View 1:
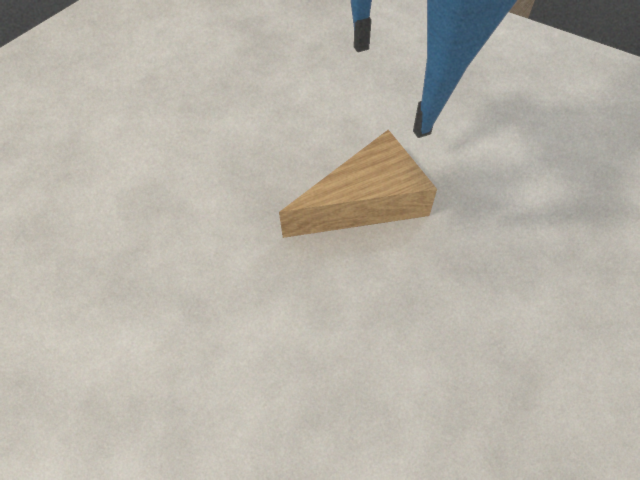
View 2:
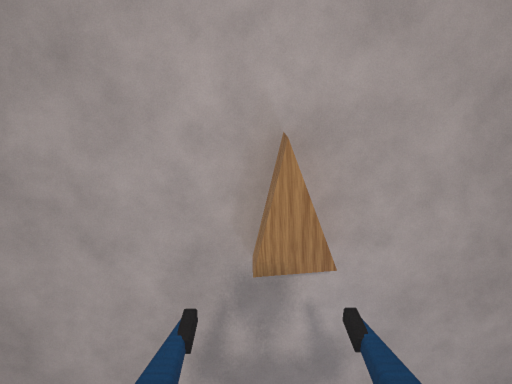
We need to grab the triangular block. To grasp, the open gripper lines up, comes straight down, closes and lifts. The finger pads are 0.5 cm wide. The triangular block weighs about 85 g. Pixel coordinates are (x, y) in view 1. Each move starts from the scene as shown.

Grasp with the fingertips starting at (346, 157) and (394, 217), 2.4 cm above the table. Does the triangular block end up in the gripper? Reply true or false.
true

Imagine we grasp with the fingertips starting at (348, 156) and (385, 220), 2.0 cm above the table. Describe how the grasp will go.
It's held firmly, and lifts cleanly.

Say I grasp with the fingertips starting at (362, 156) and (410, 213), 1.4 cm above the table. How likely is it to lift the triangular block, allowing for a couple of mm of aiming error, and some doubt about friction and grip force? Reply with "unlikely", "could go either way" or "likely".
likely

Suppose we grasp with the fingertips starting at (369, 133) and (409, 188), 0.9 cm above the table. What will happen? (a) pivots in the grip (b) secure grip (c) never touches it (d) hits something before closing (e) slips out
d

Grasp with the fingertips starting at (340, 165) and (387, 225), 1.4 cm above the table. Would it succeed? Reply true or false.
true

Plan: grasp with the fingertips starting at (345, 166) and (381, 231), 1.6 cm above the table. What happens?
It's held firmly, and lifts cleanly.
